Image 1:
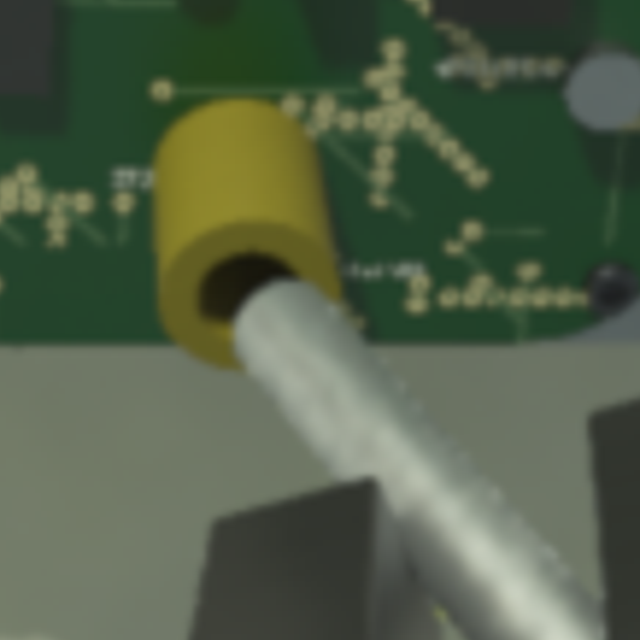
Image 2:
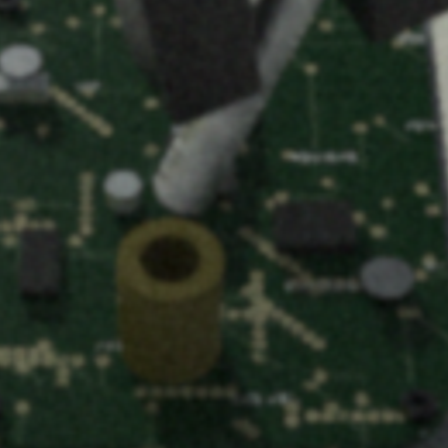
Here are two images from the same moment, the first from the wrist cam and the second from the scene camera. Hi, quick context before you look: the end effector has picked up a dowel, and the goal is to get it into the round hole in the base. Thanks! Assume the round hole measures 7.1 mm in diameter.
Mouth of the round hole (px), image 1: (249, 296)
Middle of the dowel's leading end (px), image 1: (281, 327)
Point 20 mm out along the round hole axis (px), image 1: (269, 489)
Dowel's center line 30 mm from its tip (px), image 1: (513, 601)
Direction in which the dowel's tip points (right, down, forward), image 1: [-0.49, -0.33, 0.81]
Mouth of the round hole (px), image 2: (170, 259)
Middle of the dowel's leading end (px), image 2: (182, 191)
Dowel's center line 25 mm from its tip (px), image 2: (268, 29)
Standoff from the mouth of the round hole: 8.0 mm
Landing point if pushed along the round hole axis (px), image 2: (181, 238)
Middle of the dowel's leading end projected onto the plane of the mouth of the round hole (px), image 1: (273, 257)
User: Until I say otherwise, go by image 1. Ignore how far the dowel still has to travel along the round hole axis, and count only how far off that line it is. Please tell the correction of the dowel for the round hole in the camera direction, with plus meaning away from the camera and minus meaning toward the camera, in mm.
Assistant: +2.8 mm
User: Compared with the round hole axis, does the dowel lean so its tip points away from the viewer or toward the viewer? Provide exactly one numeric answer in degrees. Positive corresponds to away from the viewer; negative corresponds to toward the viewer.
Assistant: 0
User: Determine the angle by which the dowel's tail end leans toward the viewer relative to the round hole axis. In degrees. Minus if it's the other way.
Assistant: 0
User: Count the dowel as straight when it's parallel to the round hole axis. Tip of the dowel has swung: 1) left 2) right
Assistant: 1
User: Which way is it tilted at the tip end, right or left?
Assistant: left
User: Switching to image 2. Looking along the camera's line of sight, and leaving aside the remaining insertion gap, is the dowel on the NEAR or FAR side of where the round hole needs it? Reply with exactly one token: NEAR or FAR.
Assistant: FAR
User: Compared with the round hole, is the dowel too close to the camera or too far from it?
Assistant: Too far
